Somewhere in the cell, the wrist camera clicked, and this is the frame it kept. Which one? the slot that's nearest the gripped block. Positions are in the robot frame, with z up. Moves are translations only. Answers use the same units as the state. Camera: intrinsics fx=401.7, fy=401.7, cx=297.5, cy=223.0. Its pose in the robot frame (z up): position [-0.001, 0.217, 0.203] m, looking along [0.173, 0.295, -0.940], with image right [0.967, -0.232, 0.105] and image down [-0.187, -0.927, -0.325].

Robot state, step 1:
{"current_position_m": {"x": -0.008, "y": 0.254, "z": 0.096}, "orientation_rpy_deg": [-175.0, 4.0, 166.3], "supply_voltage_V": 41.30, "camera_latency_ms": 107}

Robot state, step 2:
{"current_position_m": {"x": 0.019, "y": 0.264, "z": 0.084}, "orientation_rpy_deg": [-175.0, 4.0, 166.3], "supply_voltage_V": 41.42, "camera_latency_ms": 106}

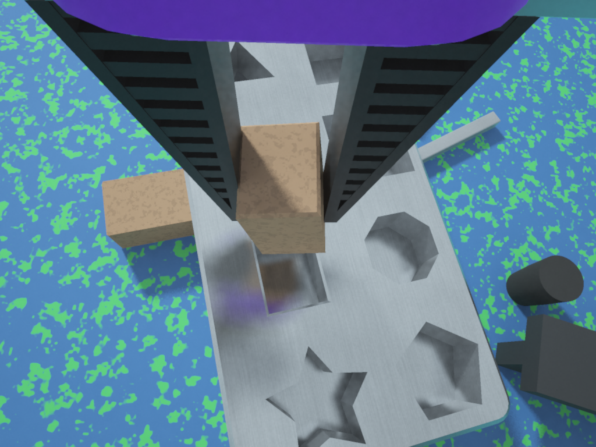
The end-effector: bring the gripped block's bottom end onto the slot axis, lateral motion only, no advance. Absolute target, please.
{"x": 0.016, "y": 0.250, "z": 0.084}
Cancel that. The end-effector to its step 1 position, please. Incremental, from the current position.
{"x": -0.027, "y": -0.010, "z": 0.012}
